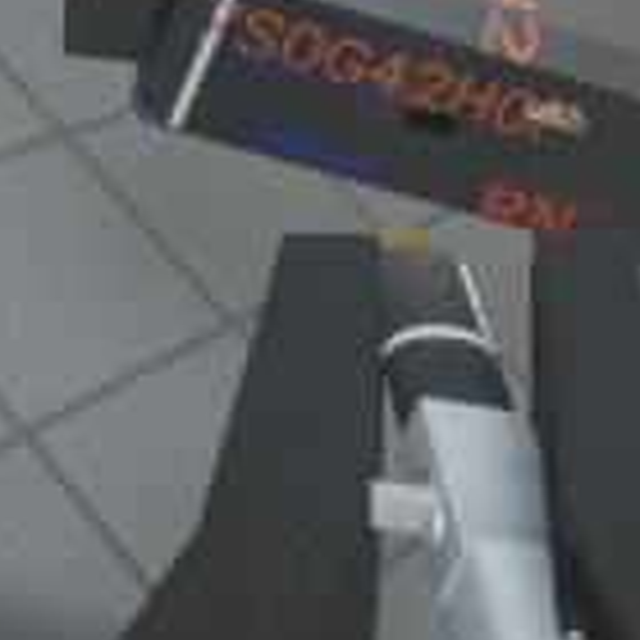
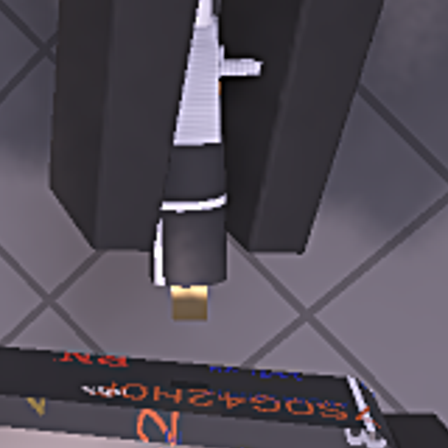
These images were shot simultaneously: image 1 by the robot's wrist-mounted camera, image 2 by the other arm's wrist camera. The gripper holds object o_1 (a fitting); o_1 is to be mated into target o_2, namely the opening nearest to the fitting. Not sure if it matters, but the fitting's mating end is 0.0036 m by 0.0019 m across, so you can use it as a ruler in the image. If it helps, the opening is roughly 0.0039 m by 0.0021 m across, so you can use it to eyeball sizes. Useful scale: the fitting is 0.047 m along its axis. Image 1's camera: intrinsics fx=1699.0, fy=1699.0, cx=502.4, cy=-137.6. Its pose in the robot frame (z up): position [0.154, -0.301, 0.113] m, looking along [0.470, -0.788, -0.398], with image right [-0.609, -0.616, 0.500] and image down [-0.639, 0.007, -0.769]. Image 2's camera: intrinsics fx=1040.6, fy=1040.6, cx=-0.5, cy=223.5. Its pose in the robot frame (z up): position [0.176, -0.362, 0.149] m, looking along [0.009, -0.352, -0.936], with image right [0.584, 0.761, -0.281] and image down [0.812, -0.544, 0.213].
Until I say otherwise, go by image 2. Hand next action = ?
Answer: Tilt the fitting's rear end 6° right and 8° away from the camera, pivoting on its tip. Shift the fitting 6 mm towards the camera. Then guide it straight in.
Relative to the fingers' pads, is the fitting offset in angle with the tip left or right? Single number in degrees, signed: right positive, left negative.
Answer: 12
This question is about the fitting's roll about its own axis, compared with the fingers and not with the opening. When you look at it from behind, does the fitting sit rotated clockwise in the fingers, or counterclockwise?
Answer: clockwise
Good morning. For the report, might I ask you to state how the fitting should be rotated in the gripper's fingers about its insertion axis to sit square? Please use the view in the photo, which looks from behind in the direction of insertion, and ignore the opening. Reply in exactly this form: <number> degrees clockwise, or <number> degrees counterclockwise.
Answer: 22 degrees counterclockwise
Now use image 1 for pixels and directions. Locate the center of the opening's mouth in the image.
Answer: (429, 121)
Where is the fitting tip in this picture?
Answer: (402, 236)
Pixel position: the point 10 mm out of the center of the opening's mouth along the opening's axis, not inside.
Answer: (436, 215)
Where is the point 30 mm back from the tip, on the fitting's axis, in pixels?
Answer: (502, 564)
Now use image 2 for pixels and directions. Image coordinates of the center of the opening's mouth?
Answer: (189, 385)
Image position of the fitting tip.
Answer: (190, 317)
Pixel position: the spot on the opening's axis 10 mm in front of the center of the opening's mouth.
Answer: (196, 291)
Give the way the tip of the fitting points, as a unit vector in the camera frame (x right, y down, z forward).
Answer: [0.10, 0.93, 0.35]
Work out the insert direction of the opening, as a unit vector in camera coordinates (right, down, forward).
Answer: [-0.03, 0.97, 0.24]
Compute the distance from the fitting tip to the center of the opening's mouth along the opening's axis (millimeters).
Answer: 5 mm
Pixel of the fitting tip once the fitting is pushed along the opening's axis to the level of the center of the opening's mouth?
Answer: (186, 363)
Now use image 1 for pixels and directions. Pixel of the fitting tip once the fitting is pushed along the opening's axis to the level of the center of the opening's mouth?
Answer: (399, 186)
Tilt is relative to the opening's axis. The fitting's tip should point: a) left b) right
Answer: b
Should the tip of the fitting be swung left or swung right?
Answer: It should be swung right.
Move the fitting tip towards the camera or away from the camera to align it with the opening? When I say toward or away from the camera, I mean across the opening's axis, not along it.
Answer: Towards
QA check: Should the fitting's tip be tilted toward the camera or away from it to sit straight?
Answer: The tip should be tilted 5° toward the camera.
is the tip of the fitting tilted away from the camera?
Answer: yes
